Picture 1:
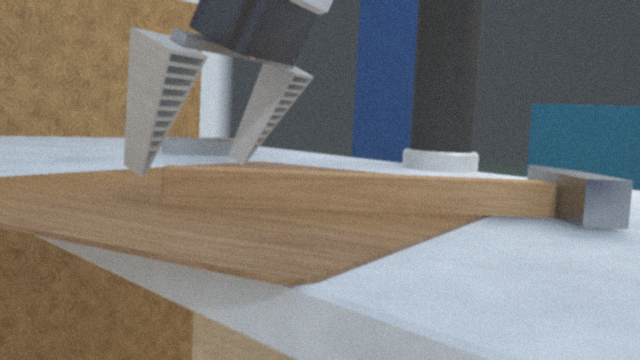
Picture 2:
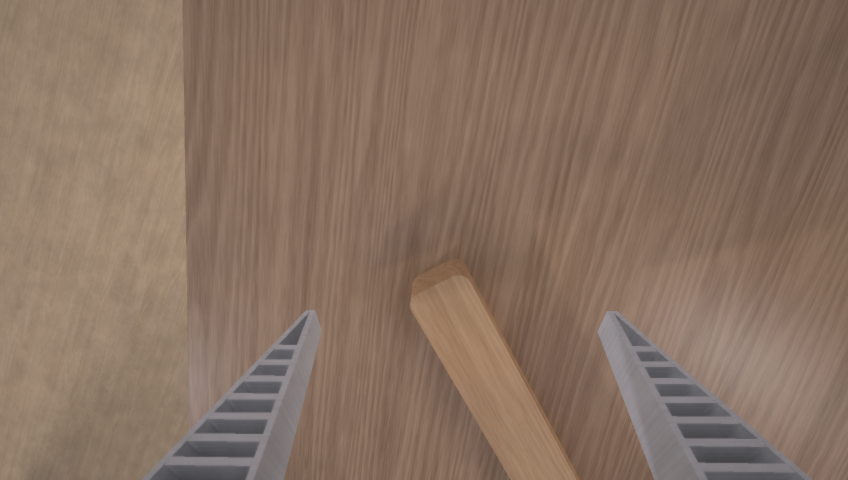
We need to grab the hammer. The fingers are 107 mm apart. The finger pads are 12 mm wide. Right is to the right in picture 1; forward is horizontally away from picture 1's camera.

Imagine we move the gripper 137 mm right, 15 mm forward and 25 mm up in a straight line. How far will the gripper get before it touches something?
All the way
